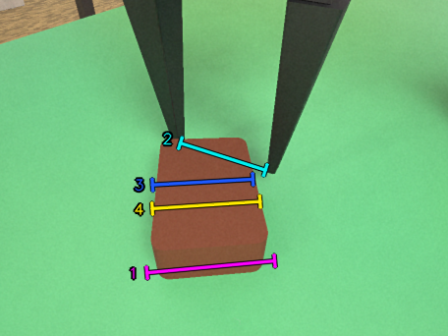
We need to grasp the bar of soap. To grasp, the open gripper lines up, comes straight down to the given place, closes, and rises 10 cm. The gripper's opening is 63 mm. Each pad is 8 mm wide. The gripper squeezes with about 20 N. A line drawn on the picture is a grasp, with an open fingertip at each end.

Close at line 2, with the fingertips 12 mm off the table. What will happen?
It slips out as the fingers close.
